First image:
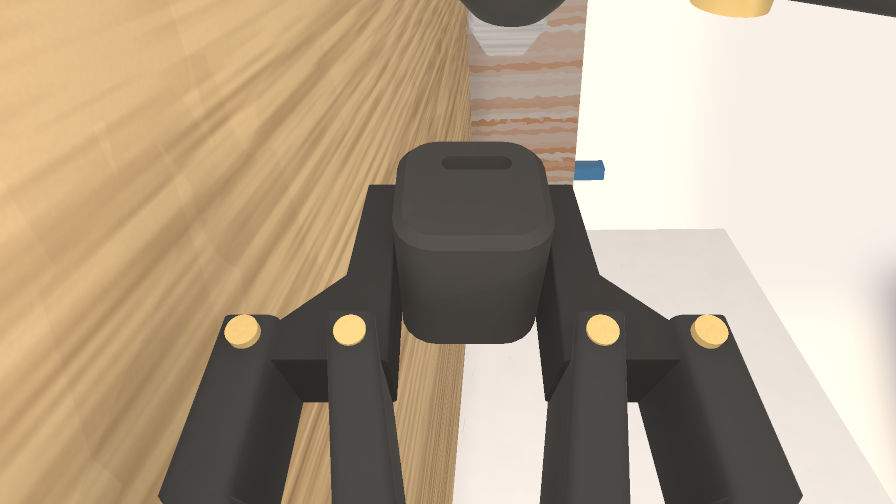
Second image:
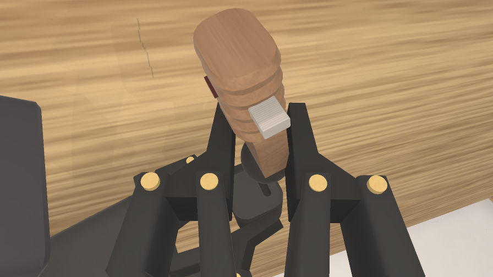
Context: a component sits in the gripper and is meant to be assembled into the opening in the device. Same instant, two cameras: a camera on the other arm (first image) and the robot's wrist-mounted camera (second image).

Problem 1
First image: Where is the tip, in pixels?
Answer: (505, 52)
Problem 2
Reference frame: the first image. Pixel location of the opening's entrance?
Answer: (476, 162)
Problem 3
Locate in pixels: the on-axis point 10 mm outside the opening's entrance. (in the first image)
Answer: (479, 110)
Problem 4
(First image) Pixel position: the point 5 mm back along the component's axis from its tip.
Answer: (508, 20)
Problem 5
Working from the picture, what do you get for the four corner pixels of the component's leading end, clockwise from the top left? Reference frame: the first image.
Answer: (485, 50), (523, 49), (524, 55), (486, 55)
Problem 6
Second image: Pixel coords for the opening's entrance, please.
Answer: (263, 185)
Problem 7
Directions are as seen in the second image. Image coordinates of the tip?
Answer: (270, 174)
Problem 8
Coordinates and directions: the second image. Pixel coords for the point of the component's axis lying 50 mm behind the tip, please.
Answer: (252, 109)
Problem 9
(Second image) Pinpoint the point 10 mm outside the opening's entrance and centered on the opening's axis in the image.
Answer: (263, 177)
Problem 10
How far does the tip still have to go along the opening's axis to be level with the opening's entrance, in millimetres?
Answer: 18 mm
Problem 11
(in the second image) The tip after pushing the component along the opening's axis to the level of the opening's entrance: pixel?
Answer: (270, 190)
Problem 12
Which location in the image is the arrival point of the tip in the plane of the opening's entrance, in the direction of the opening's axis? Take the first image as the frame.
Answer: (496, 155)
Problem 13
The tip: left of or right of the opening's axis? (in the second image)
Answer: Right
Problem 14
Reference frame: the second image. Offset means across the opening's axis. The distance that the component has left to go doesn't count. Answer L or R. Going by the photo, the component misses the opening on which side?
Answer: R
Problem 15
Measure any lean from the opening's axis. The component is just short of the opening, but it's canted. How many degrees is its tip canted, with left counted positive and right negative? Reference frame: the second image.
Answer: -6°
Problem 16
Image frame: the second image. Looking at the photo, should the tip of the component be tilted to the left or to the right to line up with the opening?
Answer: To the left.
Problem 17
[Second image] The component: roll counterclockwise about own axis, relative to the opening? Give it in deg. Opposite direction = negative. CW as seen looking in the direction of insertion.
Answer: 1
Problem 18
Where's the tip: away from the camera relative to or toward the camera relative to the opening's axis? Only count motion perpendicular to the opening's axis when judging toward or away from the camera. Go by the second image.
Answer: Toward
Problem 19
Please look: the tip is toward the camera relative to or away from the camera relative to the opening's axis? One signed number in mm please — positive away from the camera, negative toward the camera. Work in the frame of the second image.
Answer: -2
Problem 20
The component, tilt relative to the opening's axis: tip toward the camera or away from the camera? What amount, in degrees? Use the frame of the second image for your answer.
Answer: Away, 2°
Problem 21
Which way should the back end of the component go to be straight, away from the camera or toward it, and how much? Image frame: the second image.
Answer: Away from the camera, 2 degrees.
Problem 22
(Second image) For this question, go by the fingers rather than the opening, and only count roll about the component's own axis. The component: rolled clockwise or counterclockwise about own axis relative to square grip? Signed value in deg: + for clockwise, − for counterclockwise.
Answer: -26
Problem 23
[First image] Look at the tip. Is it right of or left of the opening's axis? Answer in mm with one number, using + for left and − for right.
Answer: -3
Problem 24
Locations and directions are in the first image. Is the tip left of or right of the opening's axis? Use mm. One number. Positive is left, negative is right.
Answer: -3
